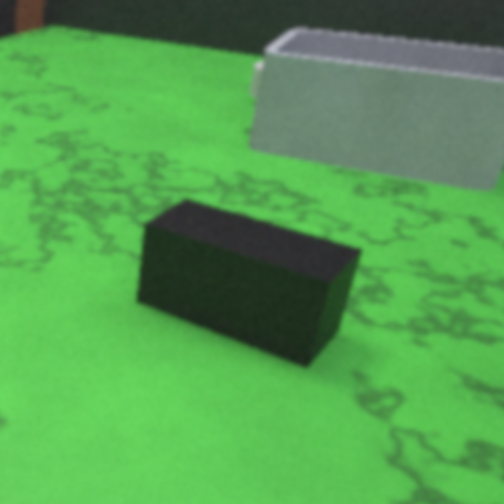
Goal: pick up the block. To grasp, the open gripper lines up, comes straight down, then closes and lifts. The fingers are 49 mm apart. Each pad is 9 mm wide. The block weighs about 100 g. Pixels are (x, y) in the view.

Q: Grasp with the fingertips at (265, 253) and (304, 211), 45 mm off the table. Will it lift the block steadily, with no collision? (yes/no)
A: no
